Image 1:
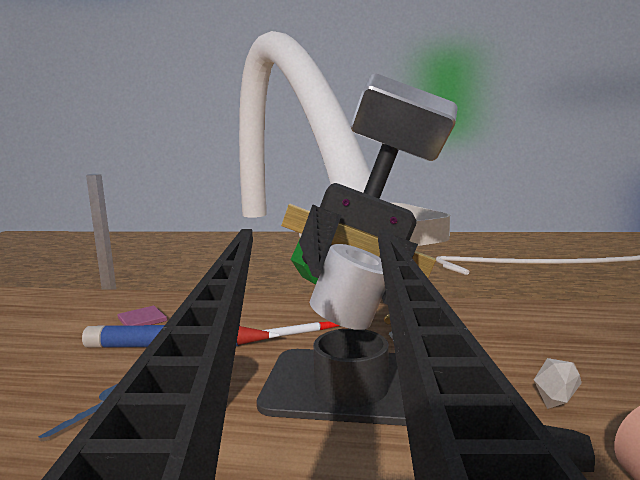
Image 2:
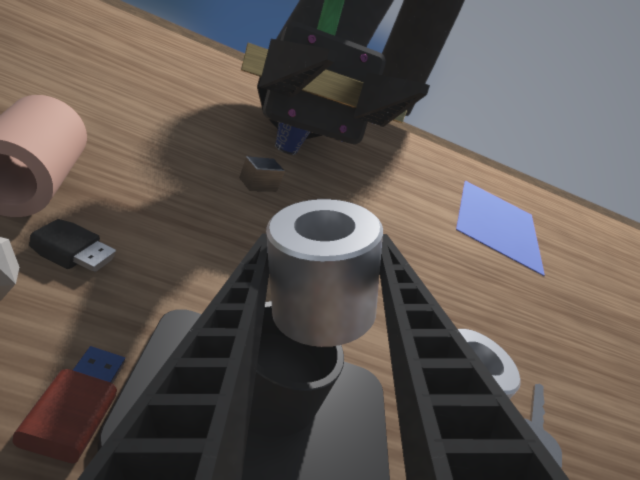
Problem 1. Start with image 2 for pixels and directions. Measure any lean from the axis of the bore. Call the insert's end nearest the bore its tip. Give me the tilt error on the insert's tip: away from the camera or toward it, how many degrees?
Away from the camera, 7°

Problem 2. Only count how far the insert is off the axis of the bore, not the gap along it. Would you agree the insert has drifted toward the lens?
No

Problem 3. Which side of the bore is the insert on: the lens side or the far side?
the far side

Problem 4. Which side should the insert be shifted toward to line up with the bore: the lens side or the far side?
the lens side

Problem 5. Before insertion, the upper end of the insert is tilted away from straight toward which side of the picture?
Left

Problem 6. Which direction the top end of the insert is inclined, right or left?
It is inclined to the left.

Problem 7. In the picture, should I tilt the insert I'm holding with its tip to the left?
Yes

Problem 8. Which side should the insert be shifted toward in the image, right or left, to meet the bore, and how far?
Left, 4.8 mm
